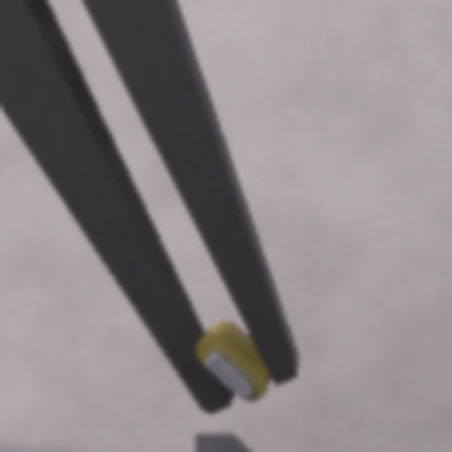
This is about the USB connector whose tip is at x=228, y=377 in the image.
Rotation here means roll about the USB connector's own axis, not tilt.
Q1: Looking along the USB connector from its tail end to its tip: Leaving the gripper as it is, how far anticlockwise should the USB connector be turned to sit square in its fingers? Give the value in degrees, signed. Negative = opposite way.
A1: 21.8
